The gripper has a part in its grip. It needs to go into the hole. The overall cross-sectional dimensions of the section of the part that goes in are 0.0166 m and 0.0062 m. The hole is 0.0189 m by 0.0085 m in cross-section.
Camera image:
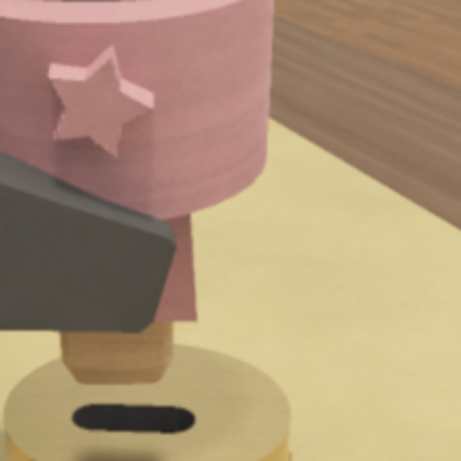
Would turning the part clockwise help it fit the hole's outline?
Yes.
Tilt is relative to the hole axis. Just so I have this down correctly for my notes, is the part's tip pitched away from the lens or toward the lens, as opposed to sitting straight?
Away
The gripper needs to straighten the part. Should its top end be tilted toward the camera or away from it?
away
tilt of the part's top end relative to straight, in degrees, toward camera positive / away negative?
+6°
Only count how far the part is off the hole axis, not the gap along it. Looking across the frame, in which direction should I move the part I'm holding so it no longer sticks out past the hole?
To the right.
